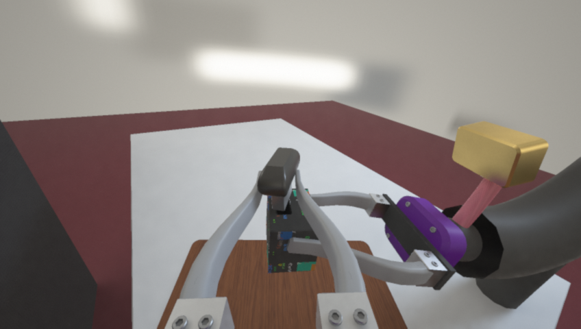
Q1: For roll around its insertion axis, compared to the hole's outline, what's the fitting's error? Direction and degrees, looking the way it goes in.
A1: Clockwise 19.9°
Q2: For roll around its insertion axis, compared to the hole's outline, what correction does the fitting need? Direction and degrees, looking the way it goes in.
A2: Counterclockwise 19.9°
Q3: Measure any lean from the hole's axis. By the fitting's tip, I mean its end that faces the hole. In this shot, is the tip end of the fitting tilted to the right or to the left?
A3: It's tilted to the right.
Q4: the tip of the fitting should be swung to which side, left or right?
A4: left
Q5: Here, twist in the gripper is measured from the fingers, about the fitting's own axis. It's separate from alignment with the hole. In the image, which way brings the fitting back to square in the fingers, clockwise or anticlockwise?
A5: anticlockwise
